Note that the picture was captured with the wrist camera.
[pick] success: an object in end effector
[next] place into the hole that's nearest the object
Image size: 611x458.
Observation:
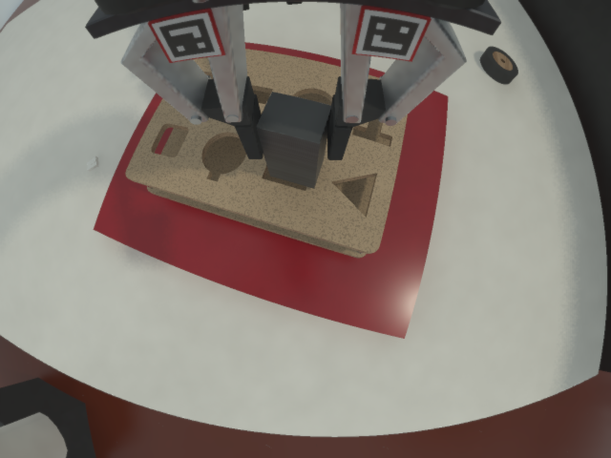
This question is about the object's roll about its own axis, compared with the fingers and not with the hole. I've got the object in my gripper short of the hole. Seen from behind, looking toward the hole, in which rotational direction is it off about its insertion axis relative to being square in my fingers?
Clockwise
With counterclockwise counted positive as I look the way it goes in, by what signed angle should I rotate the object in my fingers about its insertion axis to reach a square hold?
16°
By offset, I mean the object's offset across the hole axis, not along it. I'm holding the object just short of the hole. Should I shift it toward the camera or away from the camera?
I should shift it away from the camera.
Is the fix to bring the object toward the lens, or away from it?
Away from the lens, 2 mm.
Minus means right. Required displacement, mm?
6 mm
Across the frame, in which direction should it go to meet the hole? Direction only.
left
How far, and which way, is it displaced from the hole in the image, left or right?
6 mm right
